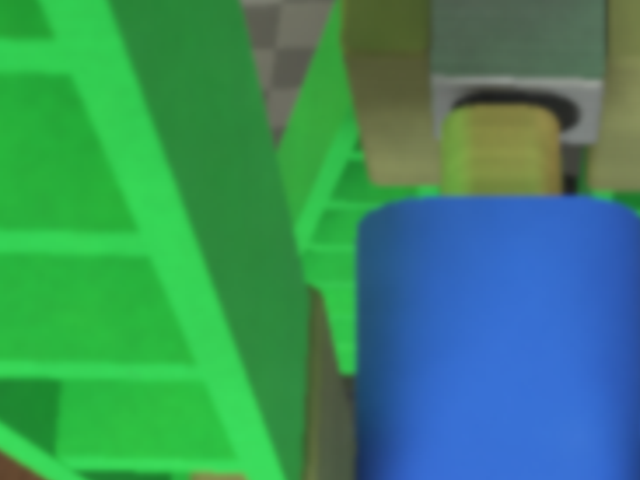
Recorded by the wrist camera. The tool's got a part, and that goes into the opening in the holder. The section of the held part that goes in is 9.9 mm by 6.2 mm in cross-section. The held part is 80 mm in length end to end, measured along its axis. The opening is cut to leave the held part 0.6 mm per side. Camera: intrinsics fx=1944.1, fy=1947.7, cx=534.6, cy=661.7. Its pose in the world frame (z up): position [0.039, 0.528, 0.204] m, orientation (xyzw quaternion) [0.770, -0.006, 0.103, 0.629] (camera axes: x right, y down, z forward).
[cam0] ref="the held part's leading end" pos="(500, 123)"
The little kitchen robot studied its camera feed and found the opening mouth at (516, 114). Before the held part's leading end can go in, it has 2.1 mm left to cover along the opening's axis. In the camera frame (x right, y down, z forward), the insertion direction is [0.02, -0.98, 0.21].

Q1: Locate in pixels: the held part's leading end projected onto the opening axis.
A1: (516, 136)

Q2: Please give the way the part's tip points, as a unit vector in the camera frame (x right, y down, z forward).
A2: [-0.01, -0.98, 0.21]

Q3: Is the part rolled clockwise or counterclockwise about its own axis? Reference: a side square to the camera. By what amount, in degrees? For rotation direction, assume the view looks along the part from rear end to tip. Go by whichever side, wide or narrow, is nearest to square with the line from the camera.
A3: 0°

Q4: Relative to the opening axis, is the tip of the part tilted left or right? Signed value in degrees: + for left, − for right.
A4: 2

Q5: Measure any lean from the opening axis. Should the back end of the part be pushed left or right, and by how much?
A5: Left, 2°

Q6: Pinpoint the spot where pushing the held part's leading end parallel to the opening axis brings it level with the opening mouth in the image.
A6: (500, 100)

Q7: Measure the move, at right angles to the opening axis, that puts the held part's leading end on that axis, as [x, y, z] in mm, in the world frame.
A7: [1.5, -2.1, 0.3]

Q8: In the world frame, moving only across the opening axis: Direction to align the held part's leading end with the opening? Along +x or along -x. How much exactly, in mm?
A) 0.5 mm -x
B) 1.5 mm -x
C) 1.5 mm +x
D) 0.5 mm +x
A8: C

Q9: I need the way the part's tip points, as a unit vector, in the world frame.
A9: [0.16, 0.00, -0.99]

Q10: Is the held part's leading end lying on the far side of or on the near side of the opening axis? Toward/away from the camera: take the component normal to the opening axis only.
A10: Near side

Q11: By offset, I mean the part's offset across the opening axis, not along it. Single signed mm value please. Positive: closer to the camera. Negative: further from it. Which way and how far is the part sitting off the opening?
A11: 2.3

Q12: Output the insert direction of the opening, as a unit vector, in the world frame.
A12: [0.19, 0.00, -0.98]

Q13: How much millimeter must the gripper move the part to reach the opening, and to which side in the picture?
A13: 1.4 mm to the right
